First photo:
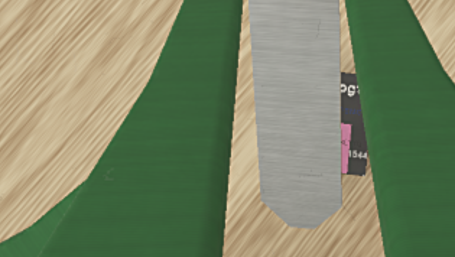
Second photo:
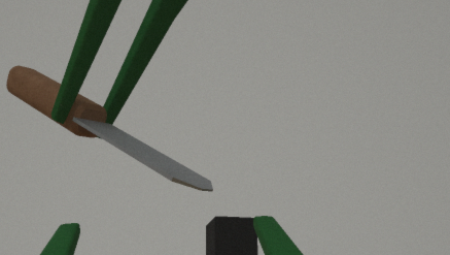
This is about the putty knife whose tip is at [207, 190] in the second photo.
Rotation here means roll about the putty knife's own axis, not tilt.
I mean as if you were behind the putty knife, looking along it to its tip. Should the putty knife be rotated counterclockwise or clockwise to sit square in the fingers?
Counterclockwise
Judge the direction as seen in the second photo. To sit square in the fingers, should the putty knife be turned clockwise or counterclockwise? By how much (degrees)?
Clockwise, 10.0°
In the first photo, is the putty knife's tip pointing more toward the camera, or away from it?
Away
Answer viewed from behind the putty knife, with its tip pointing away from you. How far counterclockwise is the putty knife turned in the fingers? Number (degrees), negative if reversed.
-10.0
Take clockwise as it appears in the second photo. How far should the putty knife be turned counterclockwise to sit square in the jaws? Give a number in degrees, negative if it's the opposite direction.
-10.0
